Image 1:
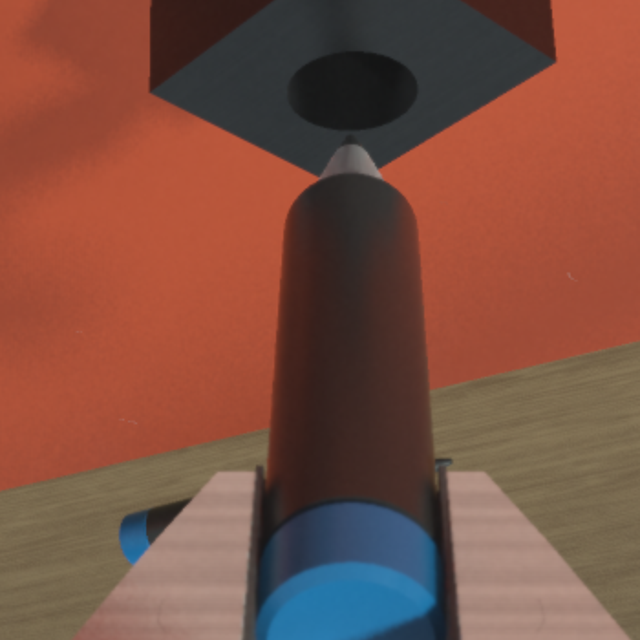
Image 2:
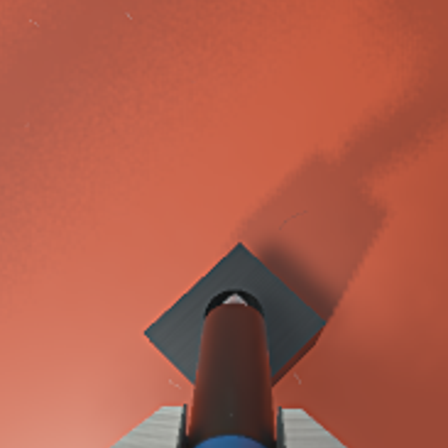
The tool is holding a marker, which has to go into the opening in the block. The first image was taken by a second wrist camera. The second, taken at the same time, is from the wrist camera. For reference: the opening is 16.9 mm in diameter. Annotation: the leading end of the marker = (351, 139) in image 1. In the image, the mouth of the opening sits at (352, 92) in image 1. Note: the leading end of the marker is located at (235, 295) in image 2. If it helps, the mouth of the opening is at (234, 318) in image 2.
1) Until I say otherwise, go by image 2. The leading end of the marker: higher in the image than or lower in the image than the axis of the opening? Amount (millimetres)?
6.2 mm higher

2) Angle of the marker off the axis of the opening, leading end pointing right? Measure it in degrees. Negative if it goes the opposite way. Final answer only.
-1

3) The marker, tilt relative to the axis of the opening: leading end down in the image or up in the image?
up

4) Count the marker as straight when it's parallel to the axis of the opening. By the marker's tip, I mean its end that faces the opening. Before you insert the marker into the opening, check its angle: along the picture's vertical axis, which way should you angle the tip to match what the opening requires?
Down

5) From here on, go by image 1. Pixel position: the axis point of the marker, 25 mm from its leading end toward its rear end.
(351, 227)

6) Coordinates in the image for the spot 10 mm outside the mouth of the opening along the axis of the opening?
(355, 158)

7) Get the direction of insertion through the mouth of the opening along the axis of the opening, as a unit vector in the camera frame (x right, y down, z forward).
[-0.03, -0.93, 0.37]

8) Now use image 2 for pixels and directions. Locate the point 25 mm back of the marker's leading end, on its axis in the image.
(234, 328)

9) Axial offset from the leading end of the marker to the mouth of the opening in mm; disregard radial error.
2.9 mm

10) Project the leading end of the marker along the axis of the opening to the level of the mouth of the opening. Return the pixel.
(235, 297)

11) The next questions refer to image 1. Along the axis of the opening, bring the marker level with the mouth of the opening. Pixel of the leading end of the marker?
(350, 121)
